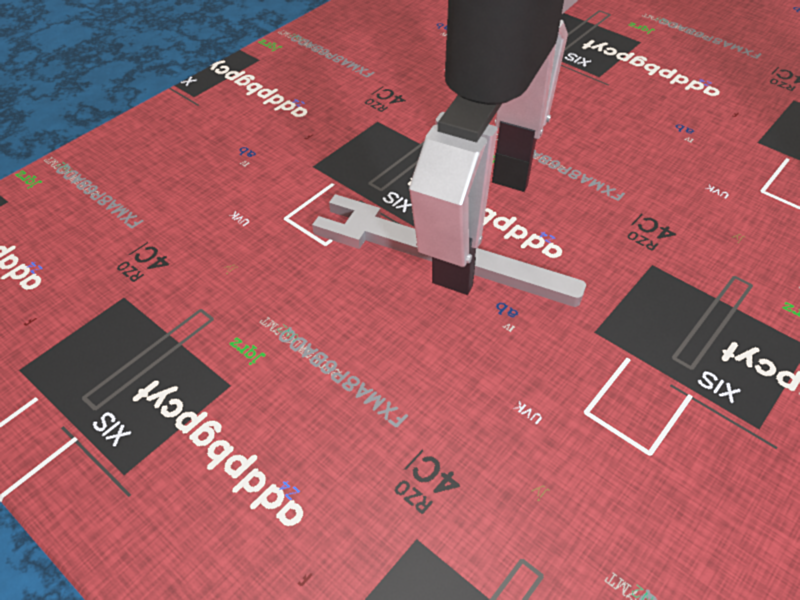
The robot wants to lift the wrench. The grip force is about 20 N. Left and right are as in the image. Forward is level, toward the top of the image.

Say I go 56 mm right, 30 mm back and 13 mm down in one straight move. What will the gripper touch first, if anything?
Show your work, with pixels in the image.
Path of the gripper's tip: (482, 231) to (577, 281)
Height above the table: 37 mm to 24 mm
Nothing is in the way.
Answer: Nothing
